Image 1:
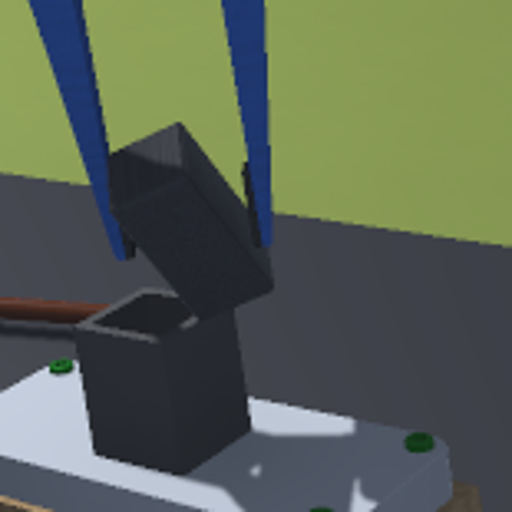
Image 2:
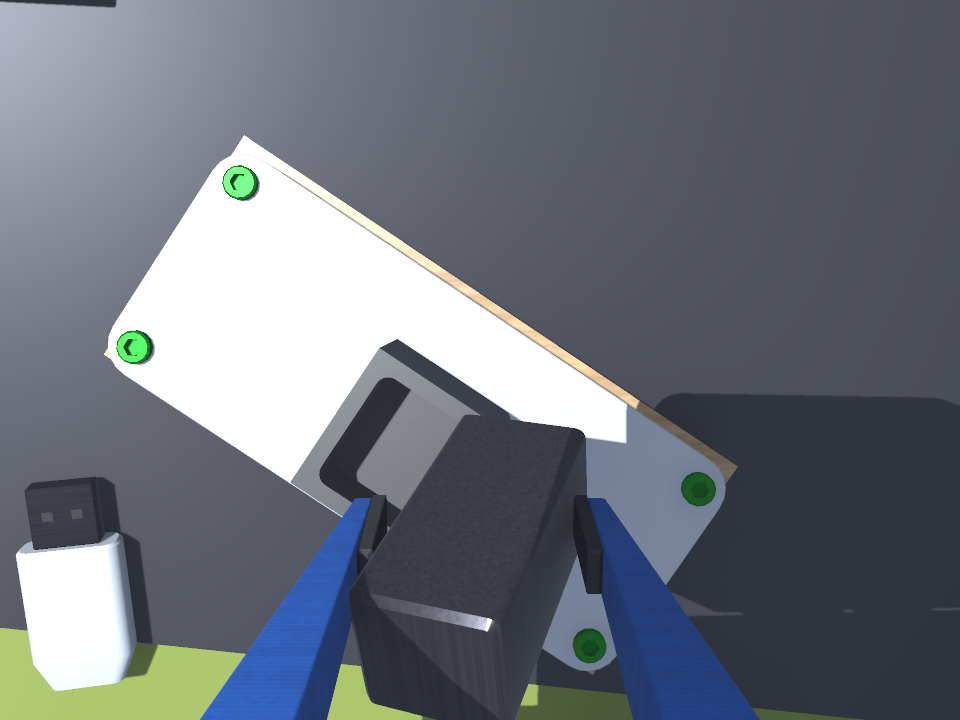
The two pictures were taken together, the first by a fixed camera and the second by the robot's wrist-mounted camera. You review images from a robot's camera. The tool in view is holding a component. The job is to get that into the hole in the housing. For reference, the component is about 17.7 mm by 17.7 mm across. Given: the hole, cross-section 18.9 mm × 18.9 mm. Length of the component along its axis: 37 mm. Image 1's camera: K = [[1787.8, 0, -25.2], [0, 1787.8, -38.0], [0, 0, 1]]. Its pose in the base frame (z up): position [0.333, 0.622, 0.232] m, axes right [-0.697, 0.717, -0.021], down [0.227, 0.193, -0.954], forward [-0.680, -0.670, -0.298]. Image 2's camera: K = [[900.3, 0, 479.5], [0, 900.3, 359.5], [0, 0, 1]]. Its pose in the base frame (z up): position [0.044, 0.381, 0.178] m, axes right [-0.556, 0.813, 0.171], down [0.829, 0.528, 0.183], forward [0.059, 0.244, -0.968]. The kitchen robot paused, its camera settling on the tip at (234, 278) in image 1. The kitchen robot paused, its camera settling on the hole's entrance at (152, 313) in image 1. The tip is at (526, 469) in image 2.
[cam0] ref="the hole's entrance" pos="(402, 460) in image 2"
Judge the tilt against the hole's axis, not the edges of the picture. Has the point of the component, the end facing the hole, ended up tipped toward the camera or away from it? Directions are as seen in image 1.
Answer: Away from it
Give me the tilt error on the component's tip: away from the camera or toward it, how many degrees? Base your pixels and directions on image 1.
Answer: Away from the camera, 25°
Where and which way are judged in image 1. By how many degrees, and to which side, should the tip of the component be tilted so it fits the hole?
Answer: 23° to the left
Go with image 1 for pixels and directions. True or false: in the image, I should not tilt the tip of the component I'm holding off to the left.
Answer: False
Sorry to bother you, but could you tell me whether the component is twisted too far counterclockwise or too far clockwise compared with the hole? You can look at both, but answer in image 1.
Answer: Counterclockwise
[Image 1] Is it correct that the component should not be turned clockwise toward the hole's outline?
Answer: No
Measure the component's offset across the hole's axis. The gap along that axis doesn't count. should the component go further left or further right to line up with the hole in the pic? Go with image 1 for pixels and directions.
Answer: further left
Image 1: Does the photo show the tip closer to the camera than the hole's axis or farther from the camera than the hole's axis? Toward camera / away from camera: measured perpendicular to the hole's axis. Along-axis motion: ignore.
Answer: closer
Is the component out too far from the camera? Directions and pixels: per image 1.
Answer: No
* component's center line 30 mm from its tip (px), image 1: (161, 186)
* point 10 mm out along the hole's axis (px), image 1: (144, 268)
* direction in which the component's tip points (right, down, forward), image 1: [0.55, 0.69, 0.47]
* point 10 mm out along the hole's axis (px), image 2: (396, 473)
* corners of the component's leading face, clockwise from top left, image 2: (469, 415), (580, 430), (583, 523), (478, 505)
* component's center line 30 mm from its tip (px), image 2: (448, 625)
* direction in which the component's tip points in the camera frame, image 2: [0.34, -0.49, 0.80]
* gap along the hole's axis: 6.2 mm
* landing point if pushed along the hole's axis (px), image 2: (524, 461)
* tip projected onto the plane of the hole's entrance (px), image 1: (238, 306)
